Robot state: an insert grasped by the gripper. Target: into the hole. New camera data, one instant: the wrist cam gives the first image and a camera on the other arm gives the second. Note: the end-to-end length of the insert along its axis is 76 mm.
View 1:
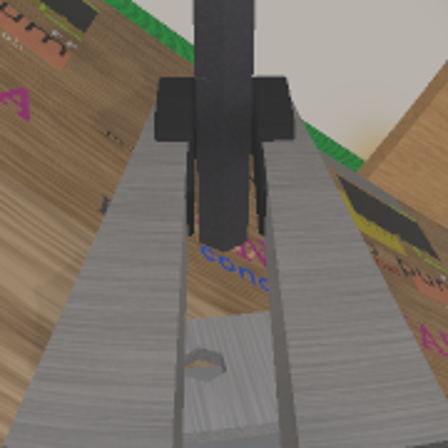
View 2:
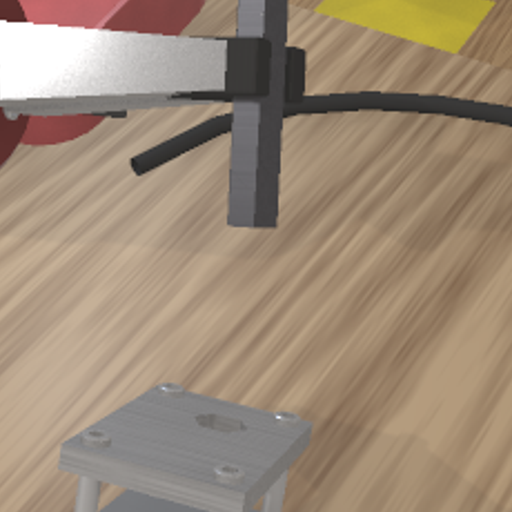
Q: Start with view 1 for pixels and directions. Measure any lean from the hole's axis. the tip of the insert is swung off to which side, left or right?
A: right
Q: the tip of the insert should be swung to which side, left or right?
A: left
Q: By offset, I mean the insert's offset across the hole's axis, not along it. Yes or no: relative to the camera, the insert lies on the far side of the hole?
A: Yes
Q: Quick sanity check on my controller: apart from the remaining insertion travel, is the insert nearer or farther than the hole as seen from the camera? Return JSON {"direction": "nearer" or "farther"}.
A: {"direction": "farther"}
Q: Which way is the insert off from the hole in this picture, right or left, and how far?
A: Right, 3 mm
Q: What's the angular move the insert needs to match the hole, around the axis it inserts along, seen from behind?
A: 10 degrees counterclockwise
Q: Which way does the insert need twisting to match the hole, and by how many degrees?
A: Counterclockwise, 10°
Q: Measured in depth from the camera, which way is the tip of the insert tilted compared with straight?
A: Away from the camera
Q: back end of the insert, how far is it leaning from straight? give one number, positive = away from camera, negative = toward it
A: -8°
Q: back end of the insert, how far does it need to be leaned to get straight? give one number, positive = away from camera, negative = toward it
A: +8°
